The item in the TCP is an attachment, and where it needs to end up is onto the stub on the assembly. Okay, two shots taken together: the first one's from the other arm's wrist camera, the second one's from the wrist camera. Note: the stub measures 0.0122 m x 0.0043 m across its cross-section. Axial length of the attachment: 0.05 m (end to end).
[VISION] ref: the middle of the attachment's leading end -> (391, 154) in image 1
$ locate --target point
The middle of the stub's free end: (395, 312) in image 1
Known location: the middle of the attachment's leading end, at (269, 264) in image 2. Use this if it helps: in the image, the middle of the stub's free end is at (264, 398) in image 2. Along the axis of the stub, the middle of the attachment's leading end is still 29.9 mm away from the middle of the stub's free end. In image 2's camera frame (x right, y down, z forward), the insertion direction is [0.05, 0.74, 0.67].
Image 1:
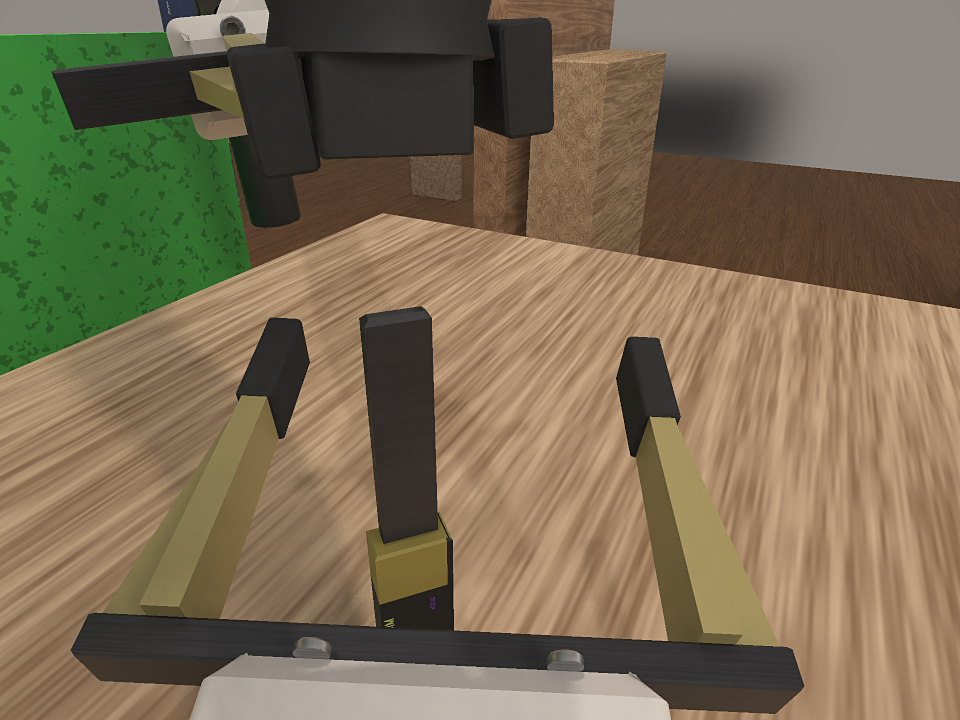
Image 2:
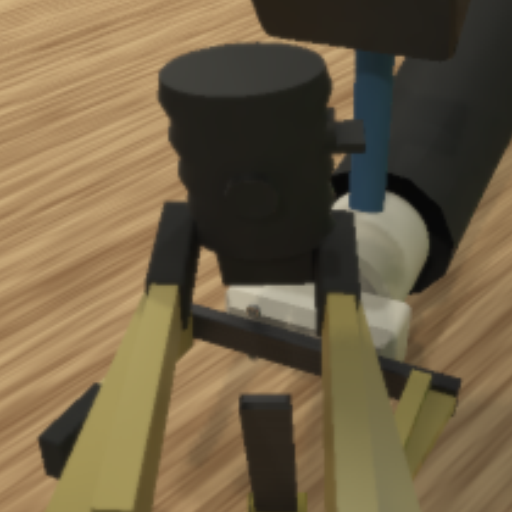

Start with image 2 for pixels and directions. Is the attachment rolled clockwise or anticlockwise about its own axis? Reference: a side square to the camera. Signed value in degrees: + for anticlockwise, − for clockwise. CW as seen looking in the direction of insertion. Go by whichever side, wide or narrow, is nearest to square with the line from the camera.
-8

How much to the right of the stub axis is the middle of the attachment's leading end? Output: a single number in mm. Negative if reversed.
4.0

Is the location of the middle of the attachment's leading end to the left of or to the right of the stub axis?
Right

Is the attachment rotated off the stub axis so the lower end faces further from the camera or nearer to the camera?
Further

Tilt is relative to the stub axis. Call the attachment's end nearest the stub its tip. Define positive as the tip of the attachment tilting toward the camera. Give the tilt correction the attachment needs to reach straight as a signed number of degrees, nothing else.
7

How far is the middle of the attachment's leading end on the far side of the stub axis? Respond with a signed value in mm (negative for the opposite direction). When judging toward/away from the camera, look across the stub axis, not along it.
13.7

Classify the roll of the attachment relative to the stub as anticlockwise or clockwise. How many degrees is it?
0°

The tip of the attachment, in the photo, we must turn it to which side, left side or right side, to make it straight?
left

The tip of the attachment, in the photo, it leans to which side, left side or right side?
right
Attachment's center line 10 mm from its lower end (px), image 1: (386, 71)
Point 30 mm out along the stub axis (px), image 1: (384, 135)
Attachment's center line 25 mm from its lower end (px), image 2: (257, 182)
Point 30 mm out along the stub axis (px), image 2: (255, 313)
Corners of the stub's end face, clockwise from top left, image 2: (243, 394), (286, 394), (286, 402), (243, 402)
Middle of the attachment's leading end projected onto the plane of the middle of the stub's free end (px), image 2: (276, 350)
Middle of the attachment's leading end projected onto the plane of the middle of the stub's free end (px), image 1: (402, 349)

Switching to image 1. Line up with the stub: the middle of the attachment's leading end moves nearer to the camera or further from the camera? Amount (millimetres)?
14.2 mm further

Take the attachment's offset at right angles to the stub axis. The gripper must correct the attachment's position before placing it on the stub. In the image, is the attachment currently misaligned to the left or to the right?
To the right

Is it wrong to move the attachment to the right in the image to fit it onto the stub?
Yes
